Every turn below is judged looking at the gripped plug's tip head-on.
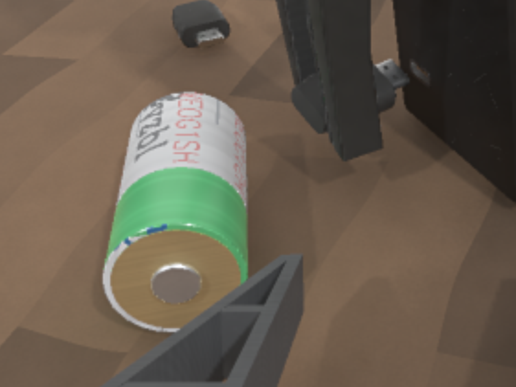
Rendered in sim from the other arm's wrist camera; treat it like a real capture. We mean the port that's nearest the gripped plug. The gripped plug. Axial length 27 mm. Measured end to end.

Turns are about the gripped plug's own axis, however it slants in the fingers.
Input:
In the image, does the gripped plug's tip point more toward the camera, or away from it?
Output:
Away
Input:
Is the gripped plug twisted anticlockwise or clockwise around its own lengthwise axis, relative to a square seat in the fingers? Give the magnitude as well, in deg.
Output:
Anticlockwise, 23.4°
